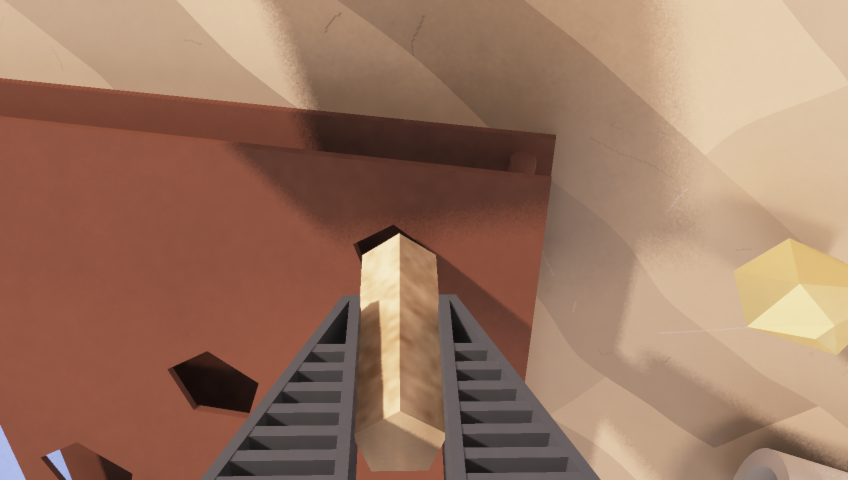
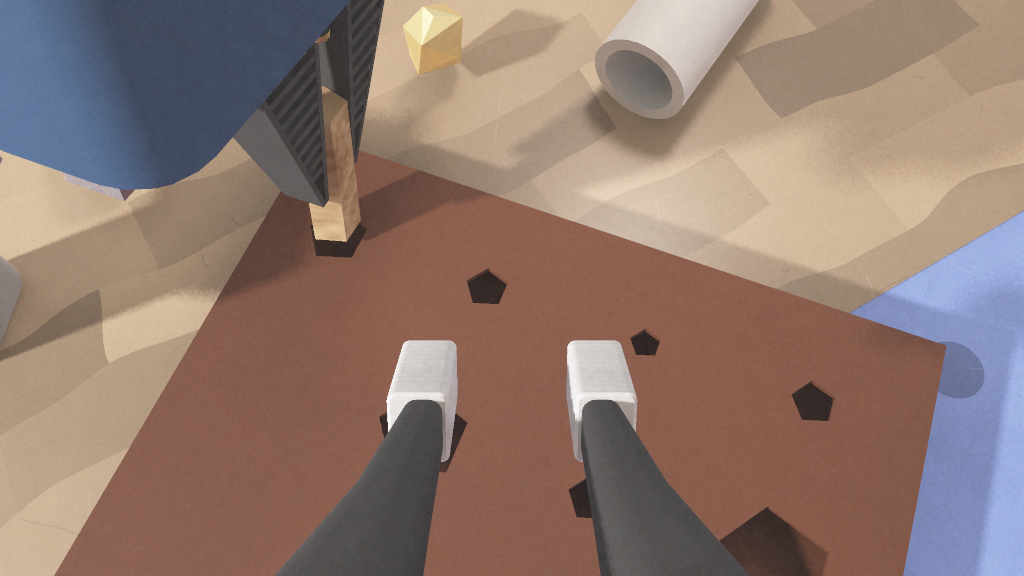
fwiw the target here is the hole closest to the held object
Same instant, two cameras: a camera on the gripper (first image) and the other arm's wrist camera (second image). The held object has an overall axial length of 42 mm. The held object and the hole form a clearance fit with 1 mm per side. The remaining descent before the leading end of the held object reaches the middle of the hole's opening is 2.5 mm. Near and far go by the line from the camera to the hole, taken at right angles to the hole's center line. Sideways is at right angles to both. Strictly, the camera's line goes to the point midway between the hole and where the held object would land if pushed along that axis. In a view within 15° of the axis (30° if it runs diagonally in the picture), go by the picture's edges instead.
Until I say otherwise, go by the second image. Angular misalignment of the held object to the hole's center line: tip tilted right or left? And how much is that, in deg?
Left, 8°
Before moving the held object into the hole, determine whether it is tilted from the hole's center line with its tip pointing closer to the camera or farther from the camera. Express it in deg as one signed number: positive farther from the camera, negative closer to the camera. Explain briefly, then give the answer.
If it were straight, the held object would be seen about 32° from end-on
It's seen about 42° from end-on
Its tail end leans 42 - 32 = 10° farther from the camera, so its tip points closer to the camera
Answer: -10
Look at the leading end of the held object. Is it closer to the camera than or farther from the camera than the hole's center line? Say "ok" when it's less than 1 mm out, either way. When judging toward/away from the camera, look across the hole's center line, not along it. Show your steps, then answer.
The second image: tip at [334, 224], hole at [337, 235]
The first image: tip at [399, 264], hole at [393, 260]
Let g be the gap along the axis, d the offset away from the second image's camera, and s the offset to the right in the second image
s ≈ 0.3 mm
In the second image it looks 3.0 mm out along the axis: 0.52 g + 0.86 d = 3.0
In the first image it looks 0.4 mm out along the axis: 0.64 g - 0.66 d + 0.39 s = 0.4
Solving: g = 2.5 mm, d = 2.0 mm
Answer: Farther
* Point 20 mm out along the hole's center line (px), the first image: [368, 331]
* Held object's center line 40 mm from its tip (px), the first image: [399, 432]
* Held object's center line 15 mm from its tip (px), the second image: [328, 185]
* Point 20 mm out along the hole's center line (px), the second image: [323, 196]
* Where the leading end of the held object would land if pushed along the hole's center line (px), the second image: [336, 228]
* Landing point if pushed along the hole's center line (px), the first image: [402, 256]
